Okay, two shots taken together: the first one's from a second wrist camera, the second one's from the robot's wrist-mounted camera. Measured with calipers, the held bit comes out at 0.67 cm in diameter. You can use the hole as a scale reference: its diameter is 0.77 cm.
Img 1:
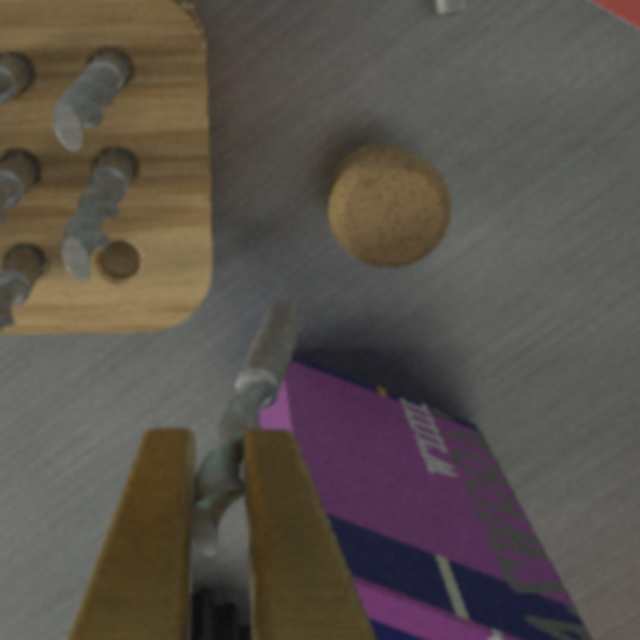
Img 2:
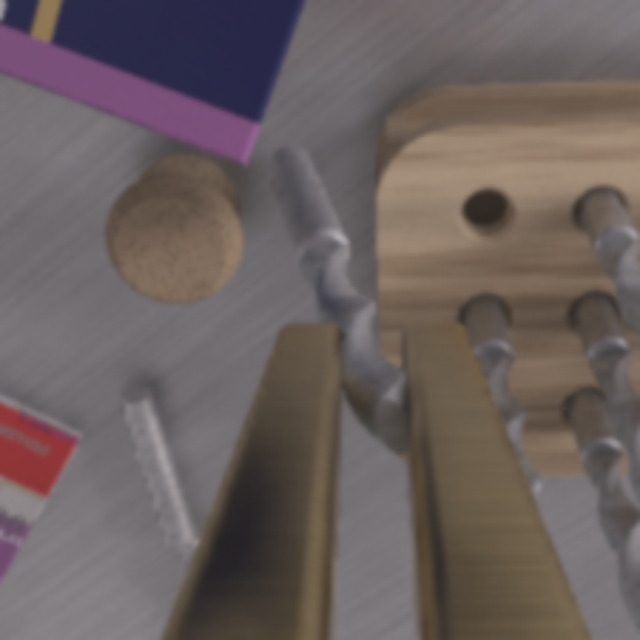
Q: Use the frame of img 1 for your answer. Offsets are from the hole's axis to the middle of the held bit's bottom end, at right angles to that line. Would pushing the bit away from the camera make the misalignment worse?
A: Yes
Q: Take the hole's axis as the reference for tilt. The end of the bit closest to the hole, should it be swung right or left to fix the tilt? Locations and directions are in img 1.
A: It should be swung left.
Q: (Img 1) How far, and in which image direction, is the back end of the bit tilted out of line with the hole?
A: 10.6° to the left
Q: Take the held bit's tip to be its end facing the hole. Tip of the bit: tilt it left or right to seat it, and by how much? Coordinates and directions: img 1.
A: Left by 10.6°
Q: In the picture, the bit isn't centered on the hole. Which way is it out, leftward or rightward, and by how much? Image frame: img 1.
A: Rightward, 31 mm
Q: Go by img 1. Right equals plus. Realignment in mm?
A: -31 mm
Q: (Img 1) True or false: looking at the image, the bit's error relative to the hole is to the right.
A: True
